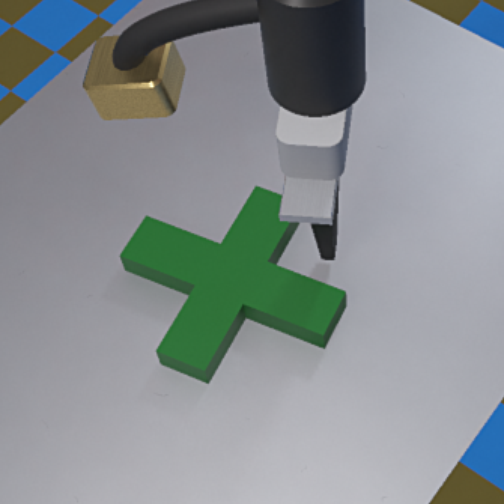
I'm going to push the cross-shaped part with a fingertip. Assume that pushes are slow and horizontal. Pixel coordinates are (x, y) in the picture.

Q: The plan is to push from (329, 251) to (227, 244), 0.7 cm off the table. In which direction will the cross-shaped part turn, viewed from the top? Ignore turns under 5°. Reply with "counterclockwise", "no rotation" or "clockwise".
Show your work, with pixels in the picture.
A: In the picture, it goes mostly left.
The center of mass is at (233, 280).
The push's line passes above the center of mass.
Pushing left, above the center of mass, turns it counterclockwise.
Answer: counterclockwise
